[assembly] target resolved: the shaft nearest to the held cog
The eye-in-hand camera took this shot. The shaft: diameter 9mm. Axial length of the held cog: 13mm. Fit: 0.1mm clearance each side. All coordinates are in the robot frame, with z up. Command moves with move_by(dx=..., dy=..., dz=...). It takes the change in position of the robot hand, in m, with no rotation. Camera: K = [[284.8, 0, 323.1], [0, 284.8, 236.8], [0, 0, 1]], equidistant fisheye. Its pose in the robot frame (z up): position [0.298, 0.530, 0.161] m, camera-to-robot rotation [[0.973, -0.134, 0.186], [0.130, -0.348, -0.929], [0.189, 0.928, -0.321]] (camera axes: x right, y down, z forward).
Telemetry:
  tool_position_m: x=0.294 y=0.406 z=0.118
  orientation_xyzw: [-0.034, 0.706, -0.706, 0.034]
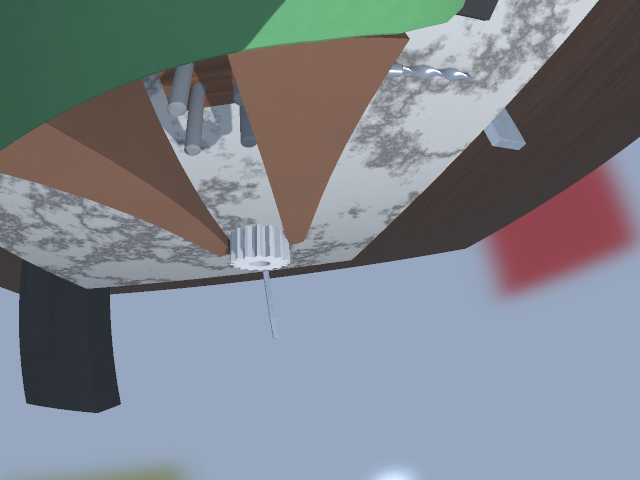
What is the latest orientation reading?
[-0.034, 0.706, -0.706, 0.034]
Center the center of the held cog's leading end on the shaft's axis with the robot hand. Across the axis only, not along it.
move_by(dx=0.000, dy=0.003, dz=0.000)
